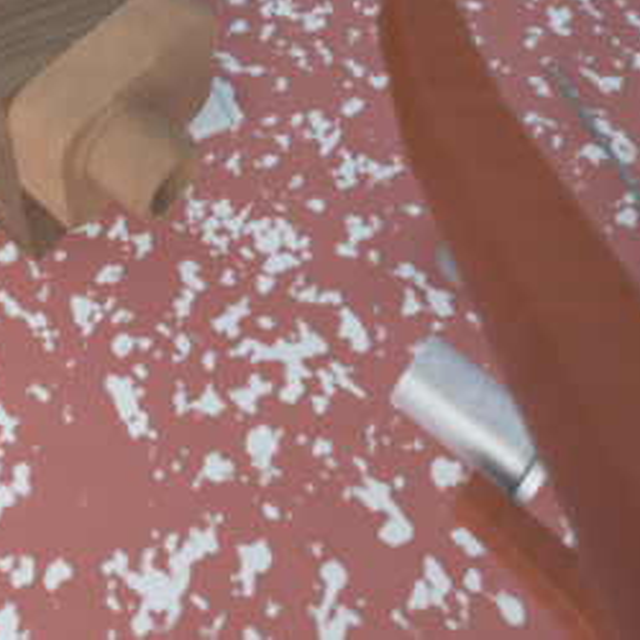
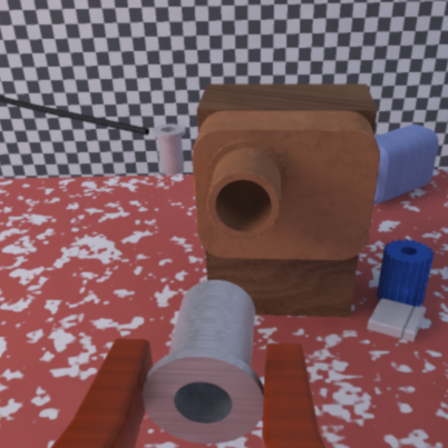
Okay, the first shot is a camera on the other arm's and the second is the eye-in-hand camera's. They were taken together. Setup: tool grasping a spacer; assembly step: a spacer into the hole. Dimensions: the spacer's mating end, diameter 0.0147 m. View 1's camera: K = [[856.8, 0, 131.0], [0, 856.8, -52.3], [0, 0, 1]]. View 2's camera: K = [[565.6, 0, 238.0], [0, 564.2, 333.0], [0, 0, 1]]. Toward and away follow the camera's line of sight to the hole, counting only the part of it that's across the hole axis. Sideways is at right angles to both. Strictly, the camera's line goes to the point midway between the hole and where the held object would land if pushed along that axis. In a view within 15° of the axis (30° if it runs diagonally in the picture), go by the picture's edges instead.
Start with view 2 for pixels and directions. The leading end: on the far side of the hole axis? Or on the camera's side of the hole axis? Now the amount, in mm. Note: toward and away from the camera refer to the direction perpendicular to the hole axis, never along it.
camera's side, 5.9 mm
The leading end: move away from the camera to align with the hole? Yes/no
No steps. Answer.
yes
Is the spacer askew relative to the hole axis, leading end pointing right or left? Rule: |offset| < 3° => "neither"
neither
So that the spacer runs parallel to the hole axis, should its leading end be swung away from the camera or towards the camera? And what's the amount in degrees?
0°
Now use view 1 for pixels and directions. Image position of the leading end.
[410, 365]
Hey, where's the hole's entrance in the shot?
[174, 185]
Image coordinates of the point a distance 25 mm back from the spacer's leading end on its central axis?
[538, 466]
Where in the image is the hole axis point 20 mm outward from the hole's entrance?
[243, 241]
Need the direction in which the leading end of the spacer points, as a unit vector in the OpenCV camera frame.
[-0.74, -0.47, 0.49]
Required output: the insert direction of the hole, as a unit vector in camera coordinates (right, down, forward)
[-0.74, -0.47, 0.49]
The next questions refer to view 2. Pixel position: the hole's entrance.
[243, 206]
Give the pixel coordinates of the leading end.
[217, 311]
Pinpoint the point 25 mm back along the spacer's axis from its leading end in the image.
[203, 401]
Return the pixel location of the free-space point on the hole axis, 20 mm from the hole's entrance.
[238, 240]
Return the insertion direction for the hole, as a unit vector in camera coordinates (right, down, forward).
[0.07, -0.62, 0.78]
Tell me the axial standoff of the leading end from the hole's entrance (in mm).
60.0 mm
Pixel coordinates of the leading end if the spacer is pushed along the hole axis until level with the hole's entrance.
[238, 186]
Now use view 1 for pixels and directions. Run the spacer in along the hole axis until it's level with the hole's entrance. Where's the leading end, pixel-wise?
[170, 175]
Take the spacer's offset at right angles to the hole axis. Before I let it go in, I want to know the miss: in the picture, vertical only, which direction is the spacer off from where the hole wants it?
Up
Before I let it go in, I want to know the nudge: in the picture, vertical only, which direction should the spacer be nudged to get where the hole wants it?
Down
